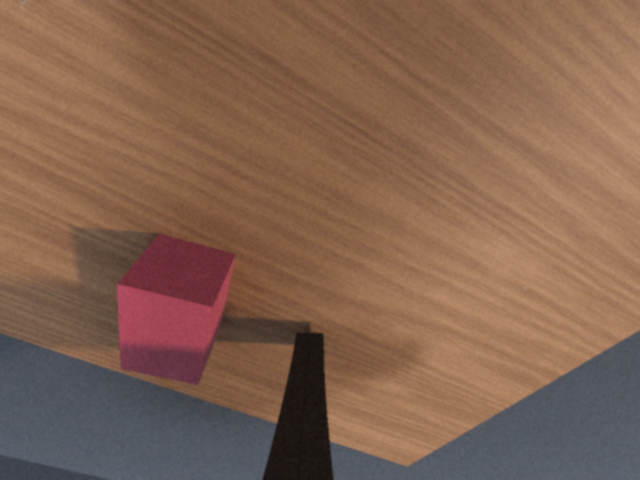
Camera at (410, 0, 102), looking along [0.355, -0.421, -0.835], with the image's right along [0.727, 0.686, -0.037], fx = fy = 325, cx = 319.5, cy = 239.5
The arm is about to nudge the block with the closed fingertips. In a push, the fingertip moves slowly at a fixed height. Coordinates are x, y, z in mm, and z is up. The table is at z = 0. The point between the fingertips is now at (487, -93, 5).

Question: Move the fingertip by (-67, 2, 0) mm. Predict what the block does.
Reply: It slides, and turns counterclockwise by about 40° (seen from above).

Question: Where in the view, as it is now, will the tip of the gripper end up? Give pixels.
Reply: (185, 255)

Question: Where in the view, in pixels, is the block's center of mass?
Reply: (179, 310)

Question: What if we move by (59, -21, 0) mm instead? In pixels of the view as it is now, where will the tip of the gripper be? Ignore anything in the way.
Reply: (364, 411)

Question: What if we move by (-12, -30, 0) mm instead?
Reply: (251, 359)
